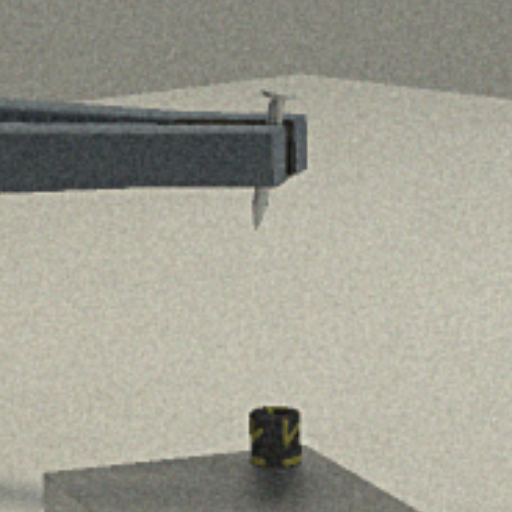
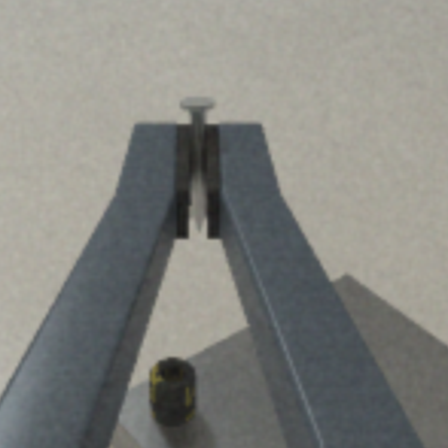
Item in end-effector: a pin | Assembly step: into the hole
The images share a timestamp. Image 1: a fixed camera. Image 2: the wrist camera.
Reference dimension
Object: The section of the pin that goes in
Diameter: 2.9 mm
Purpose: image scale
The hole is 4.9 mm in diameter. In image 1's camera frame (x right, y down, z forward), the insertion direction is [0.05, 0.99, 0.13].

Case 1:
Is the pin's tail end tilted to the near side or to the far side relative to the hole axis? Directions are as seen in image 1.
near side

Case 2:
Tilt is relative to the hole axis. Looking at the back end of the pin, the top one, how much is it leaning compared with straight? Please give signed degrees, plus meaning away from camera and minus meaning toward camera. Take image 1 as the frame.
-2°

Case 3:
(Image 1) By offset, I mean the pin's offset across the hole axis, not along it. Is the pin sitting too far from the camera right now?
No

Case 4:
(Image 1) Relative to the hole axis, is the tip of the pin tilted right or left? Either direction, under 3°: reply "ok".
left
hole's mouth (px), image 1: [274, 411]
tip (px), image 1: [255, 230]
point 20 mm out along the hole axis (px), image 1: [271, 307]
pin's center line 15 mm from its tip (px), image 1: [268, 152]
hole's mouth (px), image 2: [172, 372]
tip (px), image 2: [199, 232]
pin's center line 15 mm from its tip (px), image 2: [198, 159]
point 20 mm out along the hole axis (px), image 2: [171, 294]
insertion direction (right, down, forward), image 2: [0.00, 0.93, 0.38]
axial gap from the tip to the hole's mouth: 36 mm
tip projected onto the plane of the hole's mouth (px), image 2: [199, 376]
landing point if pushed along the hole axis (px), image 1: [260, 417]

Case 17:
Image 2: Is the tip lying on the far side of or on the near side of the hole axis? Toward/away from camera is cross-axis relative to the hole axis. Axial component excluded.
near side

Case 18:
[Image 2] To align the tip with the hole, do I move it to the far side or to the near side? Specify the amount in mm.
1 mm to the far side
